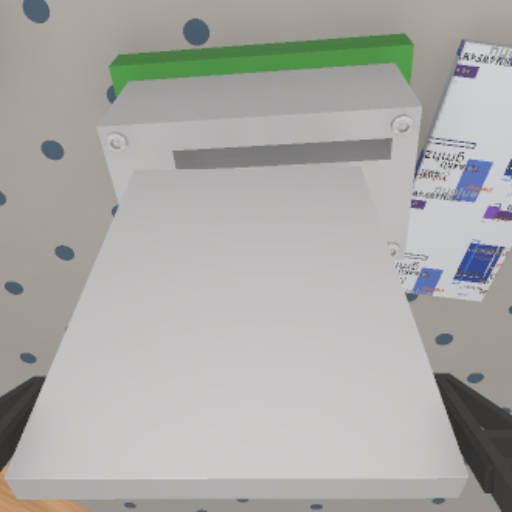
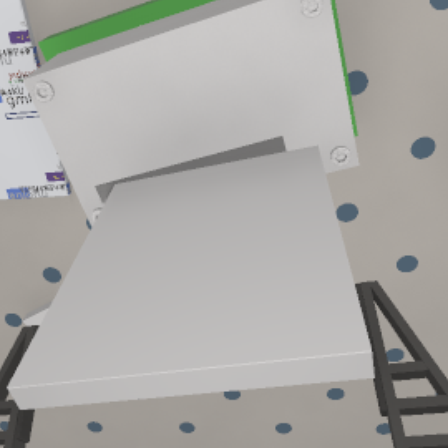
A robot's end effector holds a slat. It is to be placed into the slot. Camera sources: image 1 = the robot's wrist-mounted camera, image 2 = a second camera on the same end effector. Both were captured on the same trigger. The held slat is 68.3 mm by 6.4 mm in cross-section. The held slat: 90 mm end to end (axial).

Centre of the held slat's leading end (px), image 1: x=247, y=177
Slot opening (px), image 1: x=281, y=155
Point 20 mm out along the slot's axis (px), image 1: x=281, y=188
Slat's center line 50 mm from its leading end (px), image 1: x=242, y=295
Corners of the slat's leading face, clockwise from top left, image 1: x=134, y=169, x=360, y=165, x=358, y=184, x=137, y=187
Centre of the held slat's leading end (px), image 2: x=214, y=174
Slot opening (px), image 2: x=187, y=171
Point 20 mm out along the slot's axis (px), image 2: x=182, y=197
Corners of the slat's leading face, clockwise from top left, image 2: x=115, y=184, x=318, y=145, x=320, y=163, x=120, y=200
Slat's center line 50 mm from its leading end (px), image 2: x=199, y=259
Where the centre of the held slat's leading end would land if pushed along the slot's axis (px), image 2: x=215, y=161
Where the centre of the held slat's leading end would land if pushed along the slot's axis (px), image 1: x=248, y=159
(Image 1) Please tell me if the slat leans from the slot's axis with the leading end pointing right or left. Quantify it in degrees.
Left, 2°
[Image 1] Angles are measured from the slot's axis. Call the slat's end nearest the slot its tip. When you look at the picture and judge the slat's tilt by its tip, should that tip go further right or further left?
The tip should go further right.
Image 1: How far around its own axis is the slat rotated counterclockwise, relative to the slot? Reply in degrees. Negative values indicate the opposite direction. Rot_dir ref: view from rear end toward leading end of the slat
-3
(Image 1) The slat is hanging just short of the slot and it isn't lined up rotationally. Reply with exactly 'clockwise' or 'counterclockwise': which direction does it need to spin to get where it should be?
counterclockwise
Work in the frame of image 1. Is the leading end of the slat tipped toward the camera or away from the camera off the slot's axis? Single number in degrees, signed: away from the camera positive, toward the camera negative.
0
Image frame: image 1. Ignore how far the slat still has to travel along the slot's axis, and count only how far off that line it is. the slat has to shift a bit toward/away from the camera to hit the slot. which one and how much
toward, 2.1 mm
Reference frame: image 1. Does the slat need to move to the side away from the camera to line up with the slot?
No
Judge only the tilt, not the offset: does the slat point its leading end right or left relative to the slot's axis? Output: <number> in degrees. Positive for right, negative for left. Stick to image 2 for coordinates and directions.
1
